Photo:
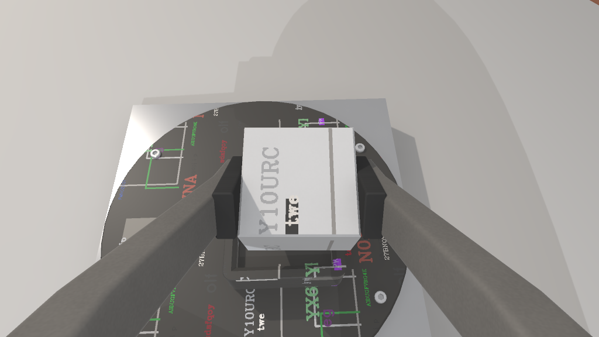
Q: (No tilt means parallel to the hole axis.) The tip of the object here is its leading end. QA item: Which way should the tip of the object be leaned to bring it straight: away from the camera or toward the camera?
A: The tip should be leaned 7.3° toward the camera.

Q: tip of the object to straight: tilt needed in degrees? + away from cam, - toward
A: -7.3°

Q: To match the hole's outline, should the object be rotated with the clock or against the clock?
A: against

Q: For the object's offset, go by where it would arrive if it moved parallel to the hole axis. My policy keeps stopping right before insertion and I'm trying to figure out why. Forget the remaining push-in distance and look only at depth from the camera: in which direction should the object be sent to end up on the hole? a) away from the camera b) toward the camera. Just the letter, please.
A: b

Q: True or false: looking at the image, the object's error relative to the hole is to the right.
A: True
